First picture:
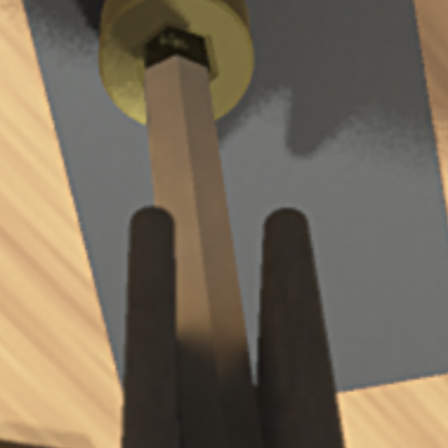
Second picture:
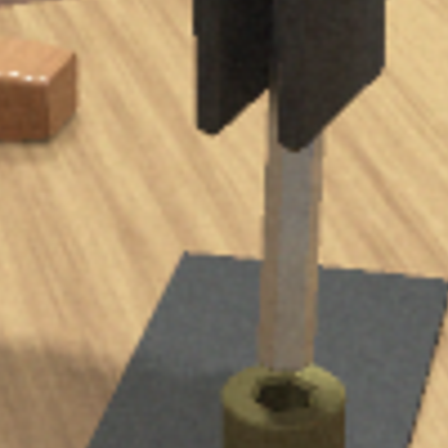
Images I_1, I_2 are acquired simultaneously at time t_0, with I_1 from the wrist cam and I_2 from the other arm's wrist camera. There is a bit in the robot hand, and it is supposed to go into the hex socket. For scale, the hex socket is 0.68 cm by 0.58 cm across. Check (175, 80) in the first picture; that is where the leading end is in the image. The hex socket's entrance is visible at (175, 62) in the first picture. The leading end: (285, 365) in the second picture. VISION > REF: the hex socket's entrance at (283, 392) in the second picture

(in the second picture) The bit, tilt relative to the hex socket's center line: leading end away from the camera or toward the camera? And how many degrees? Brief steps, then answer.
If it were straight, the bit would be seen about 58° from end-on
It's seen about 74° from end-on
Its back end leans 74 - 58 = 16° away from the camera, so its leading end points toward the camera
So: toward, 16°
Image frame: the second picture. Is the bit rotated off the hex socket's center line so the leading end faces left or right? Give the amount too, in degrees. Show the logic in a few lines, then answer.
Leading end at (285, 365)
20 mm back along its center line: (293, 189)
If it were straight, that would be at (286, 207)
The difference has a component of 6.9 px right
At about 9.37 px/mm, that's 6.9 / 9.37 = 0.7 mm
Its back end leans asin(0.7 / 20) = 2° that way, so its leading end points left
So: left, 2°
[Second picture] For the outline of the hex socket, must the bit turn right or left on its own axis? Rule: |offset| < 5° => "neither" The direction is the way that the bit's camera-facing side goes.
right
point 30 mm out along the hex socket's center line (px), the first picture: (178, 232)
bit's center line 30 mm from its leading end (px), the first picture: (208, 348)
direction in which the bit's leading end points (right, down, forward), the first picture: [-0.10, -0.62, 0.78]
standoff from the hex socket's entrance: 3.6 mm
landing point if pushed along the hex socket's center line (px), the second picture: (284, 392)
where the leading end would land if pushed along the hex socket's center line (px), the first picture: (174, 63)
